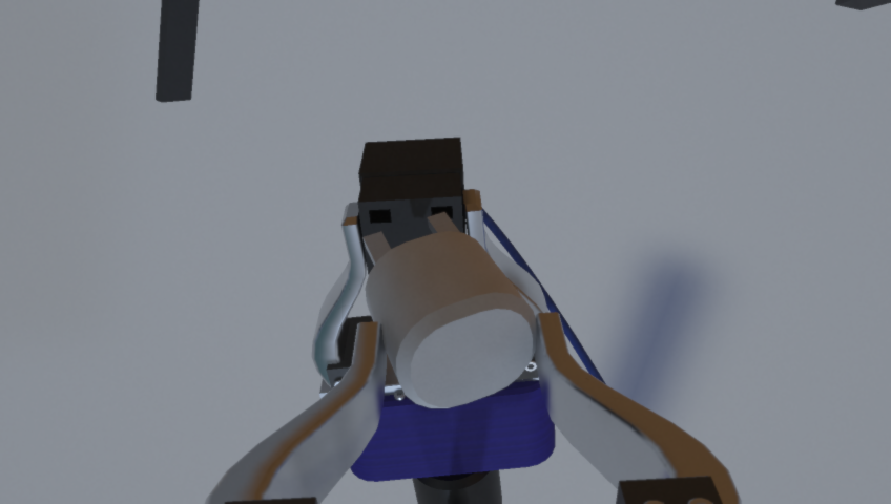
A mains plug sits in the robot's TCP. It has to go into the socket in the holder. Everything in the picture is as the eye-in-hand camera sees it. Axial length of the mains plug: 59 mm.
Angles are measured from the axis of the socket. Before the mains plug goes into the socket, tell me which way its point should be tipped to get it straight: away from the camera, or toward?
Toward
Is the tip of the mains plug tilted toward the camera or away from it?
away
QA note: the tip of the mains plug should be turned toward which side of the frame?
Right
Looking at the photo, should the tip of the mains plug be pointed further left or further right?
It should be pointed further right.
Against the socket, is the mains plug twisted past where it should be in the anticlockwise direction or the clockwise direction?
anticlockwise
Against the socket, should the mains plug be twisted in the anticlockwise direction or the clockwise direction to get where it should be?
clockwise
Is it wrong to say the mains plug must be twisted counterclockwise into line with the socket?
Yes
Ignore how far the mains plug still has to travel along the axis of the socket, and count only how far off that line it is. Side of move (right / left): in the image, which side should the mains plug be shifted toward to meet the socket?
Right
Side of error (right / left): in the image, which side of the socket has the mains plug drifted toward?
Left
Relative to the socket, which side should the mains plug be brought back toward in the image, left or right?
Right
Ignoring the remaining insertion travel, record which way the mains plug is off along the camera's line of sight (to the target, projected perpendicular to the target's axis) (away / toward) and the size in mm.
Toward, 4.5 mm
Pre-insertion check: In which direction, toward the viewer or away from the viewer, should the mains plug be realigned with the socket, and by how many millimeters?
Away from the viewer, 4.5 mm
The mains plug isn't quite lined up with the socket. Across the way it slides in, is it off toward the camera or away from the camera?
toward
